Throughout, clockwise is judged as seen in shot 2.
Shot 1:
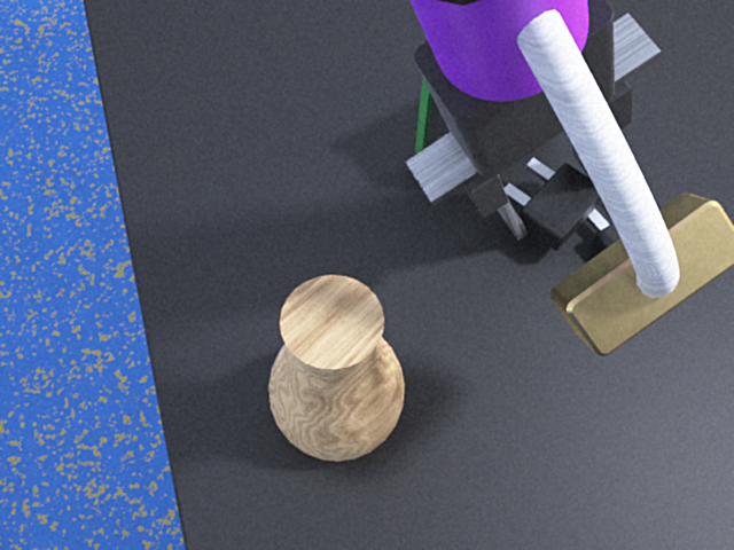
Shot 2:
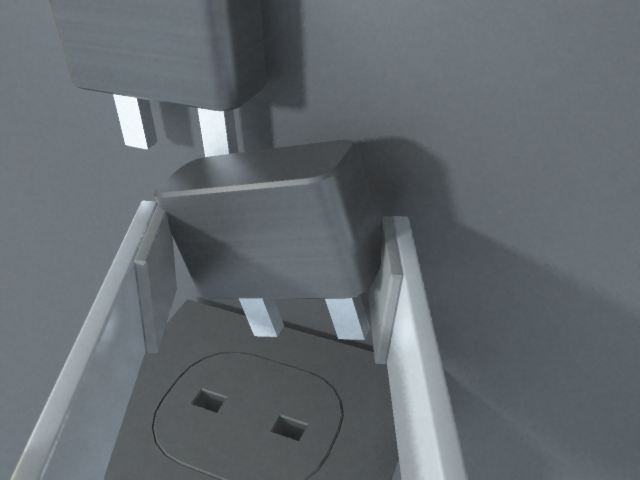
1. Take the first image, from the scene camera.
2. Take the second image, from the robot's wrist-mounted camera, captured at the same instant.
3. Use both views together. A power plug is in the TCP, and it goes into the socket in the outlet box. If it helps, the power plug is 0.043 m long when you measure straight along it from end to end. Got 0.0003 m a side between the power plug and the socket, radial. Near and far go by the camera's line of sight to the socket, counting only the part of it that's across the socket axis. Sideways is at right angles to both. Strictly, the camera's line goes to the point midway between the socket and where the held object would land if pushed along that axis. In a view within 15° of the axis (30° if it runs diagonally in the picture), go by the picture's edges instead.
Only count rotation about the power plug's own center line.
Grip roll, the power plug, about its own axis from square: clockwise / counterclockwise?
Clockwise

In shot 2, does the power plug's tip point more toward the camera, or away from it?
Away

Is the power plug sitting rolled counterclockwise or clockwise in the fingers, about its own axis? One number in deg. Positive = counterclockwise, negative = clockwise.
-22
